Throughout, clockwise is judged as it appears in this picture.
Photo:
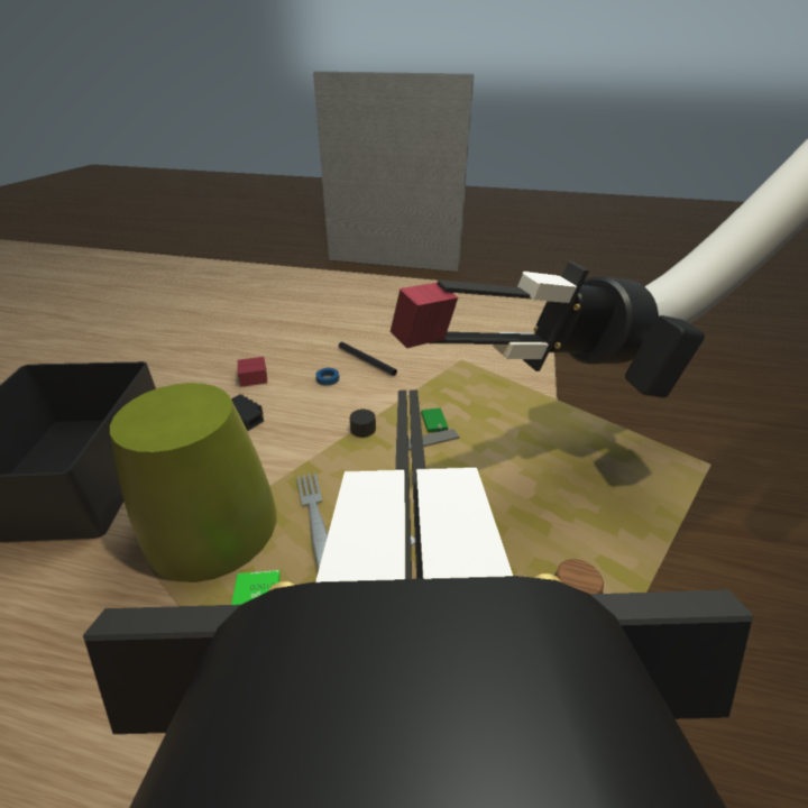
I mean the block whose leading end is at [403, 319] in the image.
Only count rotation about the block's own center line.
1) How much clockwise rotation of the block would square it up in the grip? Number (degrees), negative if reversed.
-5

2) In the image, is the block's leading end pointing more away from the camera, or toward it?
toward
